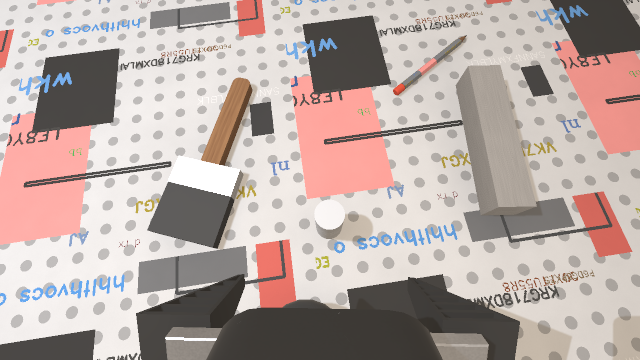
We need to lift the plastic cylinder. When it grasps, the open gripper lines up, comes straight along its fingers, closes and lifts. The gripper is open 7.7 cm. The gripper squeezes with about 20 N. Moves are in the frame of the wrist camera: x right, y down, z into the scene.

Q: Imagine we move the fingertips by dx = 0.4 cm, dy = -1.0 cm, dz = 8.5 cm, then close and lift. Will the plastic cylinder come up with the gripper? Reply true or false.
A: false
